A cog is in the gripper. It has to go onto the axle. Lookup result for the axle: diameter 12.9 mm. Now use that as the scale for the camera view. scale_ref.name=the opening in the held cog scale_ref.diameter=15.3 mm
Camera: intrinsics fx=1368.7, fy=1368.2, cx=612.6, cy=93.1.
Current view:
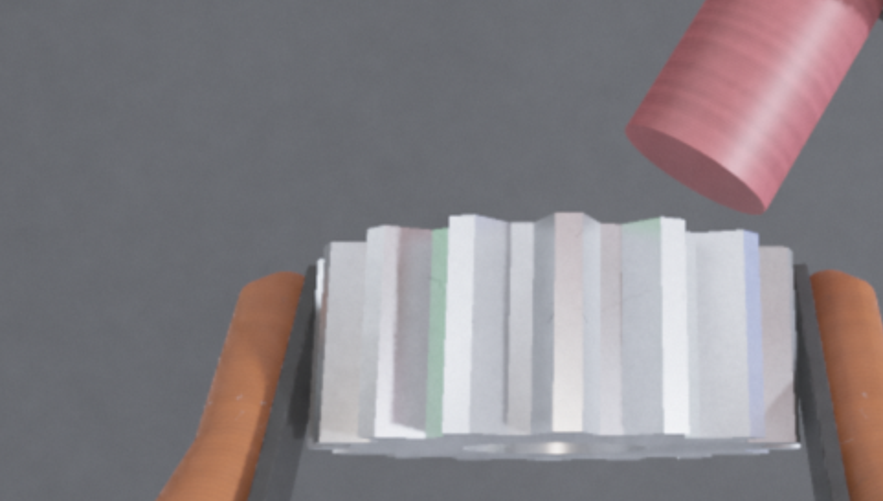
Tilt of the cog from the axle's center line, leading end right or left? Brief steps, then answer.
Leading end at [557, 264]
10 mm back along its center line: [556, 383]
If it were straight, that would be at [494, 365]
The difference has a component of 62.0 px right
At about 11.96 px/mm, that's 62.0 / 11.96 = 5.2 mm
Its tail end leans asin(5.2 / 10) = 31° that way, so its leading end points left
=> Left
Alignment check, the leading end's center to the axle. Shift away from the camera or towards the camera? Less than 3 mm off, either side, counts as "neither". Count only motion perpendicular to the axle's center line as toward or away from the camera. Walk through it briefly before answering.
Leading end at [557, 264], axle at [694, 170]
Gap along the axis ≈ 10.6 mm
Pushed straight on, it lands at [622, 161]
Its miss has a component of 30.1 px away from the camera
Scale that way ≈ 2.63 px/mm
Offset = 30.1 / 2.63 = 11.4 mm
=> Towards
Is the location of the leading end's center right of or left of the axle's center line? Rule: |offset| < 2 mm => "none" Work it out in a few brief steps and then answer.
Leading end at [557, 264], axle at [694, 170]
Gap along the axis ≈ 10.6 mm
Pushed straight on, it lands at [622, 161]
Its miss has a component of 65.8 px left
Scale that way ≈ 11.99 px/mm
Offset = 65.8 / 11.99 = 5.5 mm
=> Left
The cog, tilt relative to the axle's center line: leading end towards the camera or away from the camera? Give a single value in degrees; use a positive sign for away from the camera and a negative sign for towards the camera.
5
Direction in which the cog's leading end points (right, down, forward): [0.00, -0.95, 0.30]
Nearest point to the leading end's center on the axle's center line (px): [624, 284]
